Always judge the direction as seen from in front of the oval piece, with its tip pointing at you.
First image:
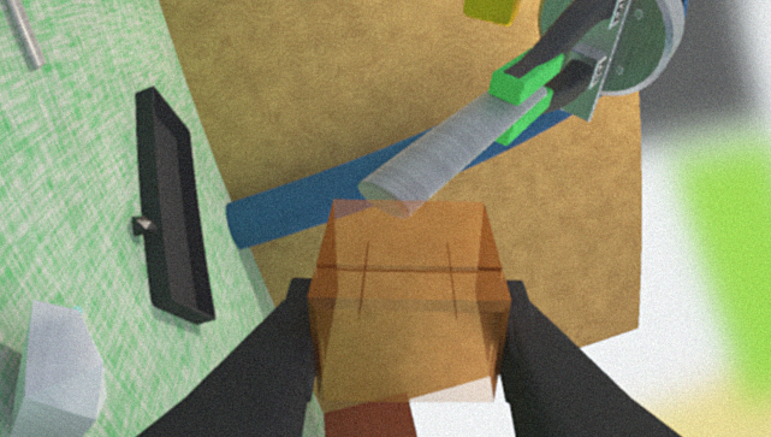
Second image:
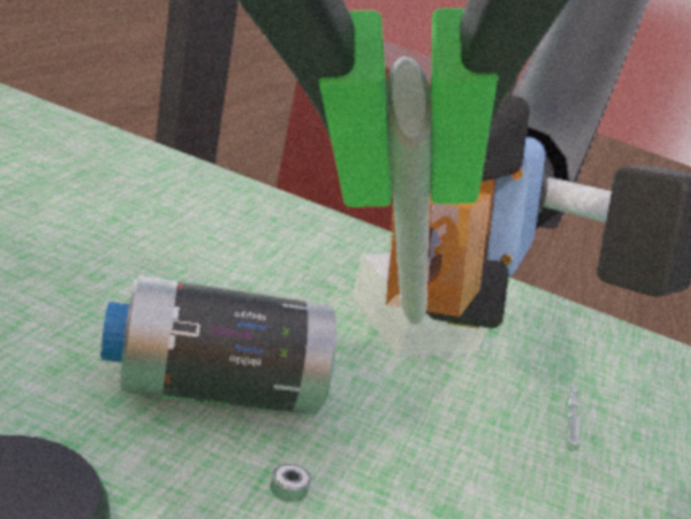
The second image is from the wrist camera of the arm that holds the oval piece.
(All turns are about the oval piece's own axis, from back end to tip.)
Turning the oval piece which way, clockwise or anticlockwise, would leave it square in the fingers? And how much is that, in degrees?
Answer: anticlockwise, 3.7°
